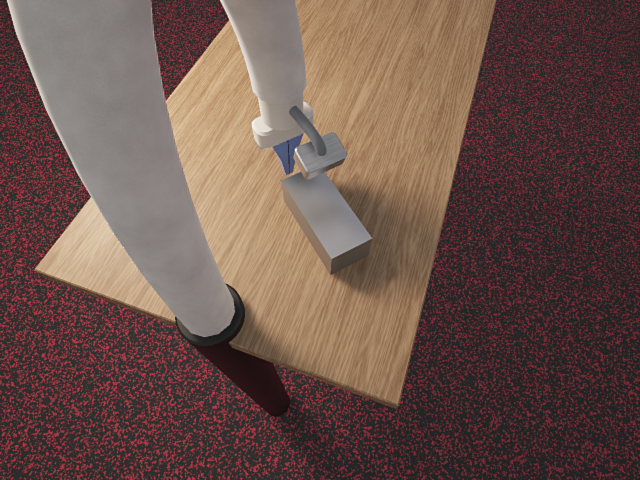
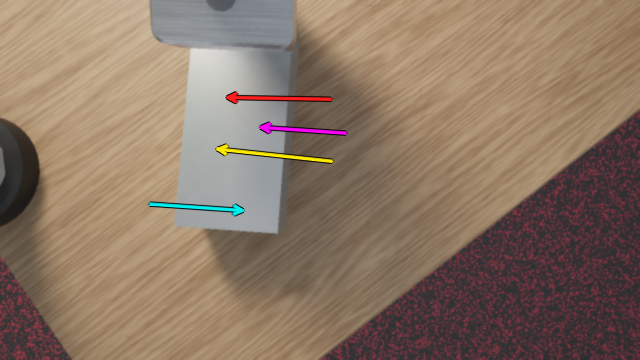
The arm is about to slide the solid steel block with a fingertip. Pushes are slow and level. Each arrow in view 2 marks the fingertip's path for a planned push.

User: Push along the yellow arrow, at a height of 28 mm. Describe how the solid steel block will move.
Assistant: It slides, and turns clockwise by about 35° (seen from above).
